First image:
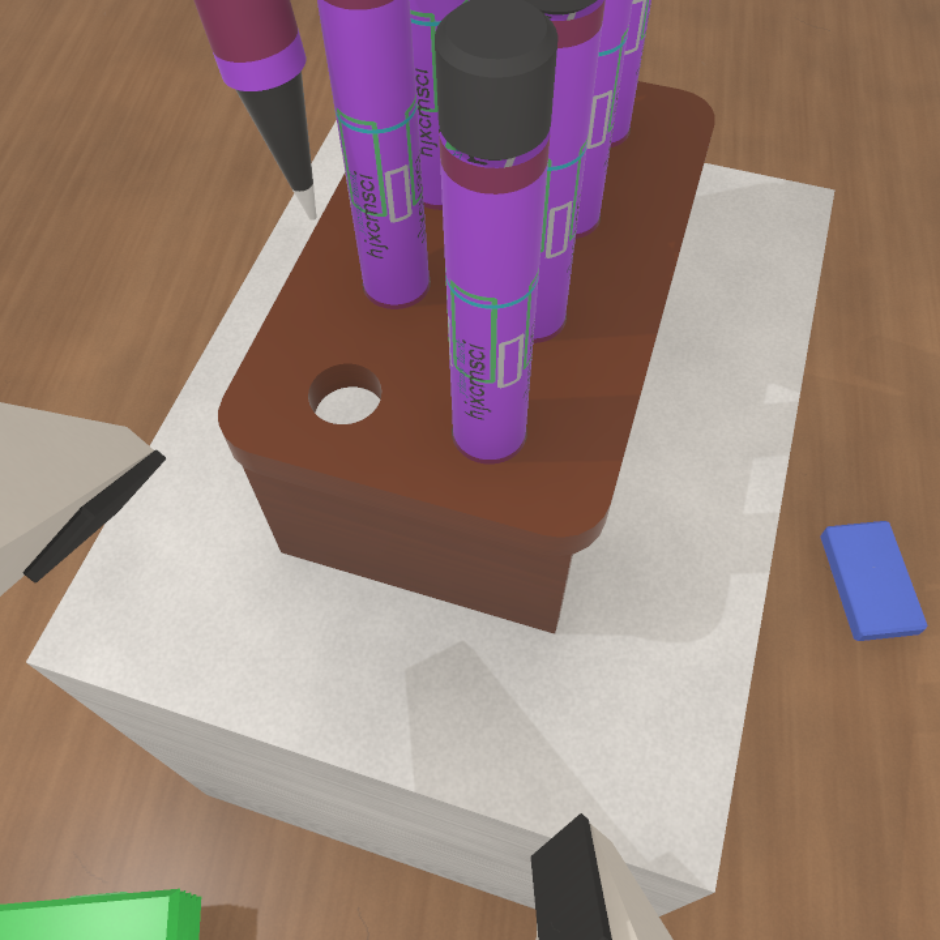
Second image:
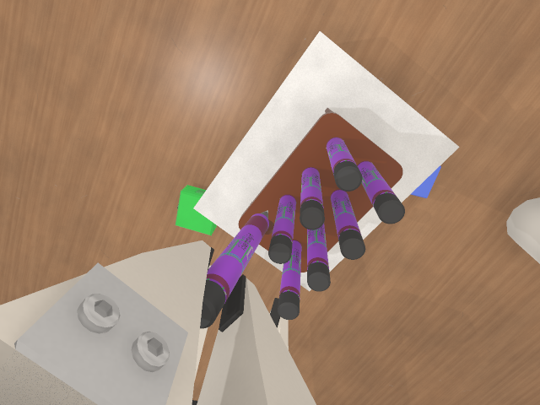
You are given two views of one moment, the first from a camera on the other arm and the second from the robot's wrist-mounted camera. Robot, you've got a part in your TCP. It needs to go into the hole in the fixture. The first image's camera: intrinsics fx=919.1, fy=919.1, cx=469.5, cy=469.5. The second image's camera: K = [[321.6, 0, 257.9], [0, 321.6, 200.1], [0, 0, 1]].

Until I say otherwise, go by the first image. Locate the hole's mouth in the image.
[344, 393]
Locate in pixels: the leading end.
[312, 217]
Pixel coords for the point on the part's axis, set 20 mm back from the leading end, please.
[272, 91]
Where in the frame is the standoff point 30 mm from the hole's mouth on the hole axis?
[313, 253]
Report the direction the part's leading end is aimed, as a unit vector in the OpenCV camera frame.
[0.12, 0.57, 0.81]
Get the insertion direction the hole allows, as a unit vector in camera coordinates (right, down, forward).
[0.01, 0.50, 0.87]
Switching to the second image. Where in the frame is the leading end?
[267, 211]
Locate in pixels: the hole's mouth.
[266, 227]
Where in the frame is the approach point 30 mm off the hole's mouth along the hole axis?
[260, 249]
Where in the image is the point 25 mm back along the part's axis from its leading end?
[258, 224]
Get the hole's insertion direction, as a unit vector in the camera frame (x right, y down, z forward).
[0.14, -0.36, 0.92]
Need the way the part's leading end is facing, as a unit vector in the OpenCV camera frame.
[0.21, -0.24, 0.95]
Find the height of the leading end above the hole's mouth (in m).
0.0172
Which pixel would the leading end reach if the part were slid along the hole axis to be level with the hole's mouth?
[270, 200]
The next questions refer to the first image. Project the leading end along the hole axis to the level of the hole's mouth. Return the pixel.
[329, 296]
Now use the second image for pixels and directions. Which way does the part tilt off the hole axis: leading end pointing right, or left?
right
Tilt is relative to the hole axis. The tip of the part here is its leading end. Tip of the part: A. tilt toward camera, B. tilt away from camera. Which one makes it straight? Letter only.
A
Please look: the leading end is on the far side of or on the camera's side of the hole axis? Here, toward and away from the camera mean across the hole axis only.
camera's side
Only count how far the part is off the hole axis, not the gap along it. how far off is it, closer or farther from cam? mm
closer, 18.9 mm
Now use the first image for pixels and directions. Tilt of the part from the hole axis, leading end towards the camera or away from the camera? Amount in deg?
6.9° towards
